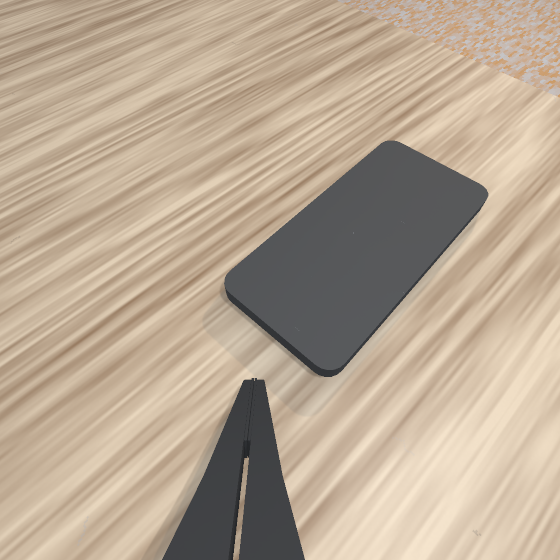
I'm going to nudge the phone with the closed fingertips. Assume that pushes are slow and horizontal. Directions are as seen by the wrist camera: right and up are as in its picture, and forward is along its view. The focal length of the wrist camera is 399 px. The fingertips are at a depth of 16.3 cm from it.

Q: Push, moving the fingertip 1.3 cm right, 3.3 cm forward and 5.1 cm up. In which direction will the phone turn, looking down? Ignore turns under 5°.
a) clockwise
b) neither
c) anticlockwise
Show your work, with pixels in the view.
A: The push goes from [254, 385] to [285, 263].
In the view, it goes mostly up.
The center of mass is at [364, 238].
The push's line passes left of the center of mass.
Pushing up, left of the center of mass, turns it clockwise.
Answer: a

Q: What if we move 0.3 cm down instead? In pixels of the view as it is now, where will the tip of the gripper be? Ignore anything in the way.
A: [254, 392]

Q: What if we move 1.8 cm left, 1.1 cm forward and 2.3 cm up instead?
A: [215, 326]
